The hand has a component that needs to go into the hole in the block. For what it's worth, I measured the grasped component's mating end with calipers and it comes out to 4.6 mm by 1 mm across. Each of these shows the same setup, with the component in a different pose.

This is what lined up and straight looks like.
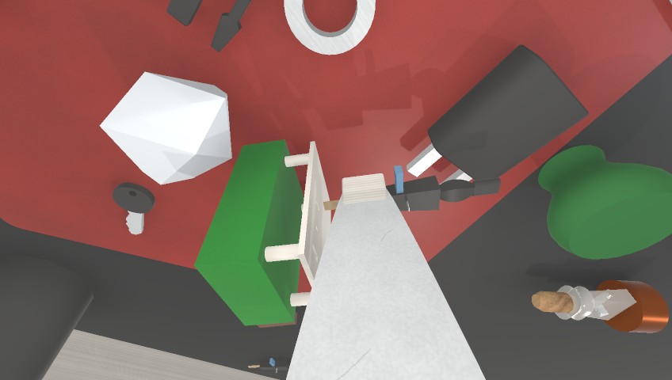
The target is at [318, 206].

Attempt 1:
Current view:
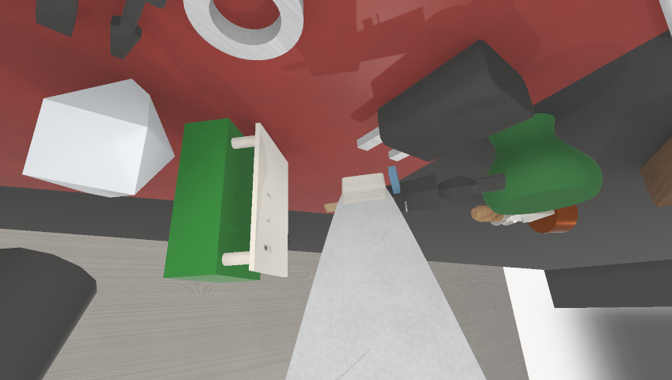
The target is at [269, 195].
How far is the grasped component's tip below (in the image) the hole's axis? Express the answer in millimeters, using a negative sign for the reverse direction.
8
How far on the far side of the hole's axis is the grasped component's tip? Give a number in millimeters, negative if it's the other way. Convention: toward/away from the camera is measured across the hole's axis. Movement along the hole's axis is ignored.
-2
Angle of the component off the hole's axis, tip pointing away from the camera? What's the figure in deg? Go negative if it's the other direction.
9
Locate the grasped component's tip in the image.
[325, 208]
